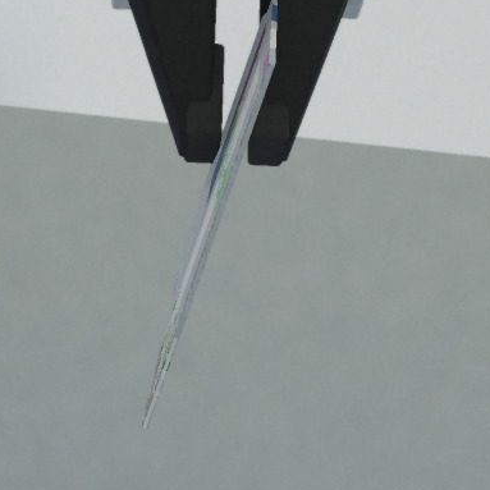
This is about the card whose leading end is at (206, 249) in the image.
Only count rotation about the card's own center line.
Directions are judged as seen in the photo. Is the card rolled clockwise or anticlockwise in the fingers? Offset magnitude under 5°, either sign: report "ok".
clockwise

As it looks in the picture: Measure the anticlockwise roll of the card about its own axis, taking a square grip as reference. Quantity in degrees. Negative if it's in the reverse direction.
-16
